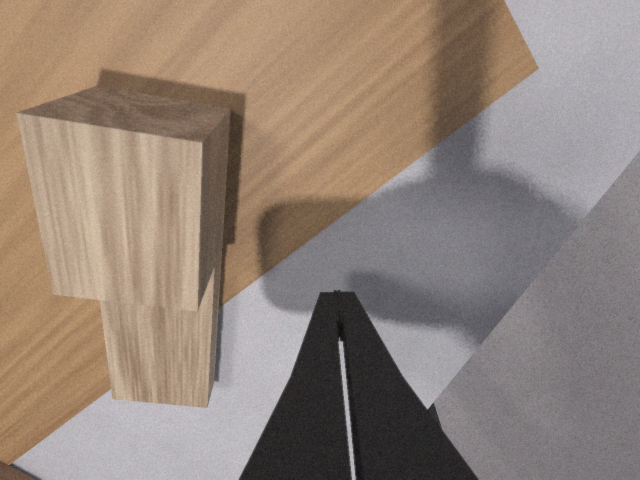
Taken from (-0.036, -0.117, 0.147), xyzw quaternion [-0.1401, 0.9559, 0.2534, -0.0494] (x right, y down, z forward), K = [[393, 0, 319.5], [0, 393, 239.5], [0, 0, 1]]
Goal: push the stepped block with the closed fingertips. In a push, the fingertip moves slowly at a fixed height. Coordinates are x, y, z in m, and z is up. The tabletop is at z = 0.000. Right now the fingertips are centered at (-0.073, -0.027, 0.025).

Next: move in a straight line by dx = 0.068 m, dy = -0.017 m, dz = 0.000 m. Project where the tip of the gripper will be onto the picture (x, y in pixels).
(163, 218)

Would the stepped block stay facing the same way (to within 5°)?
No.

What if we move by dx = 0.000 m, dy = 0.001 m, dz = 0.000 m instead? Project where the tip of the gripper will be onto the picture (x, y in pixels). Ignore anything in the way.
(335, 302)

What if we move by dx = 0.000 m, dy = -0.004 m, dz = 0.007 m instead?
(341, 302)
